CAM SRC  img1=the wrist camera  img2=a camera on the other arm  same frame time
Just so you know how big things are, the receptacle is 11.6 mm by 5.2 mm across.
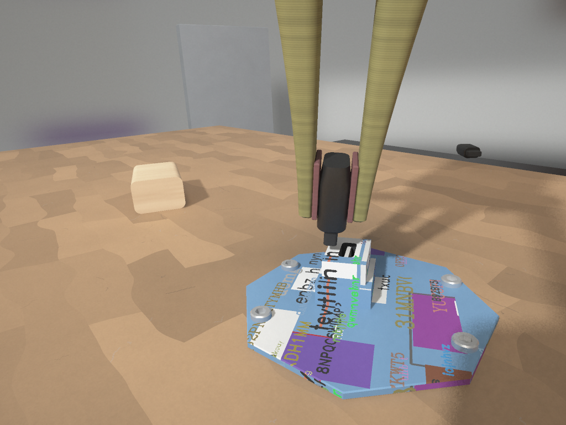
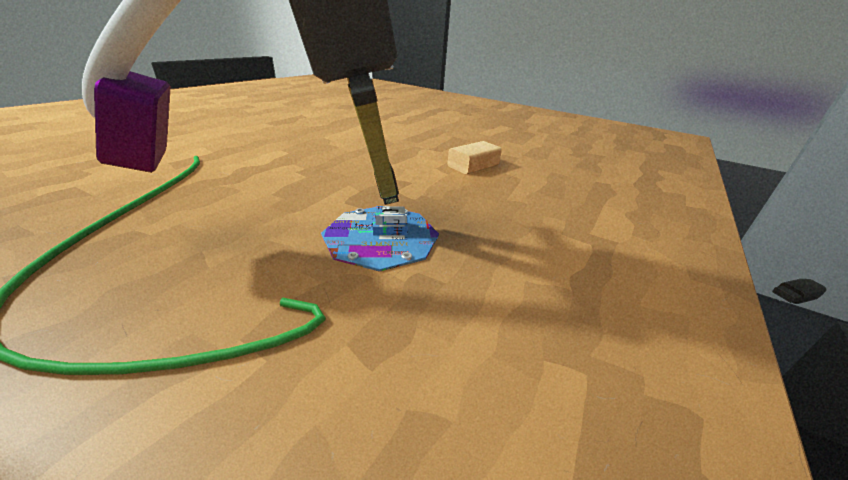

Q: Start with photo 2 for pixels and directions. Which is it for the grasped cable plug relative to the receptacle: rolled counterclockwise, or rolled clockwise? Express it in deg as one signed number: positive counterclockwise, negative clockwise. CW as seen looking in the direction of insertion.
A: +8
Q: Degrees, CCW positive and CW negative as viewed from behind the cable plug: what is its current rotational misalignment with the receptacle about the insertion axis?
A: 8°
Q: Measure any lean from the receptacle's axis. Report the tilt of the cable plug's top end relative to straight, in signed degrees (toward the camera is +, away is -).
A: +6°
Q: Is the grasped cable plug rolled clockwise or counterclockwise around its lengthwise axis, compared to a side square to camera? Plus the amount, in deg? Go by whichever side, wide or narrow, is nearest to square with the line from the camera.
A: Unclear from this view: probably between 8 deg clockwise and 23 deg counterclockwise. I'd look again from closer, or from another side.
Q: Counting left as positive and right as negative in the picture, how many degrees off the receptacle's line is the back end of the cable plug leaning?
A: 13°
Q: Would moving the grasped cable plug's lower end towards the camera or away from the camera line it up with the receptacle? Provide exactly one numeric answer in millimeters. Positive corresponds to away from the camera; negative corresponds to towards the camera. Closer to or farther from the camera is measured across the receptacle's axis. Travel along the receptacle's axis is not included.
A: -6.1
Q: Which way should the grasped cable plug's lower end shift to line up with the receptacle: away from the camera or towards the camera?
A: towards
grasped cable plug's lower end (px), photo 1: (330, 236)
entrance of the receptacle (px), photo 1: (347, 249)
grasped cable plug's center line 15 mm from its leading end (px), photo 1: (333, 199)
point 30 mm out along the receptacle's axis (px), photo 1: (348, 164)
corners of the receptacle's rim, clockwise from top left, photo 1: (342, 242), (357, 243), (353, 257), (337, 256)
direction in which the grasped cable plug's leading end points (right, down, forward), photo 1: [0.01, 0.84, 0.55]
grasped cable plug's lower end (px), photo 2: (391, 201)
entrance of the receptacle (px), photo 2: (390, 210)
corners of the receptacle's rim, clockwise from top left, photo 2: (382, 209), (398, 209), (398, 212), (382, 212)
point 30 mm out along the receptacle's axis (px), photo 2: (390, 170)
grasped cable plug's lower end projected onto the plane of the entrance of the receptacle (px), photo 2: (391, 206)
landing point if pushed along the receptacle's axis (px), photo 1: (330, 247)
